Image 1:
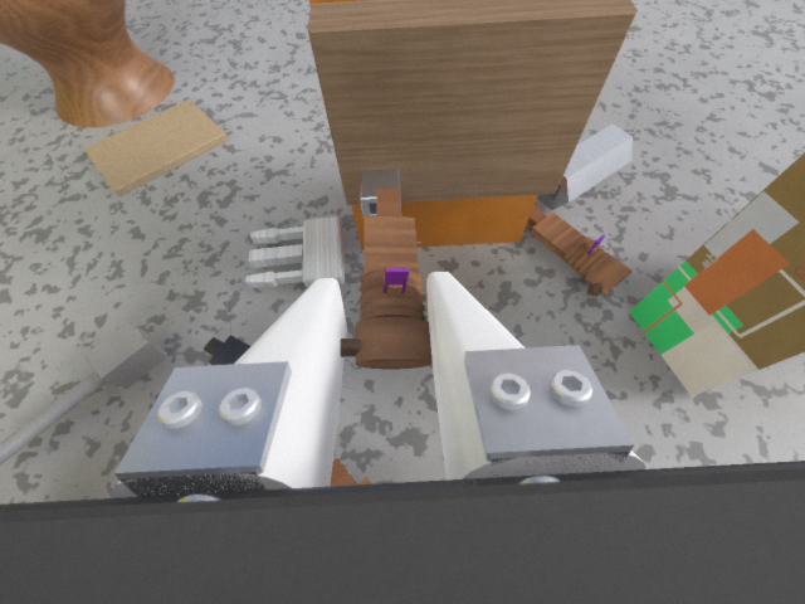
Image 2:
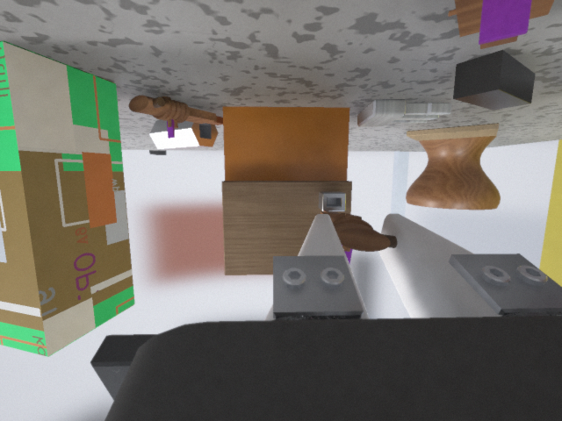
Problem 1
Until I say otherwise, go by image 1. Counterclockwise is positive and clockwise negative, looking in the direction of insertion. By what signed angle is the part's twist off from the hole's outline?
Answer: -8°
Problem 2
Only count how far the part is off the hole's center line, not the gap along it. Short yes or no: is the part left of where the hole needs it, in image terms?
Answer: No
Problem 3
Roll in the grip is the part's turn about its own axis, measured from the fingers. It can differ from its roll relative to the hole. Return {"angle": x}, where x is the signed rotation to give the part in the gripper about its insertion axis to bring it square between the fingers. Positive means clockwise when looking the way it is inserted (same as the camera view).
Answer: {"angle": -8}
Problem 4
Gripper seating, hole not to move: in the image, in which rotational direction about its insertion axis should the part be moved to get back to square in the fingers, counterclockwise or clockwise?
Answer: Counterclockwise
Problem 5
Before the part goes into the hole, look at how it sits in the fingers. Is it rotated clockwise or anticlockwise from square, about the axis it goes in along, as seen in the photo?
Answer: It's rotated clockwise from square.
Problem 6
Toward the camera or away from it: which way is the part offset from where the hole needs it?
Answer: Toward
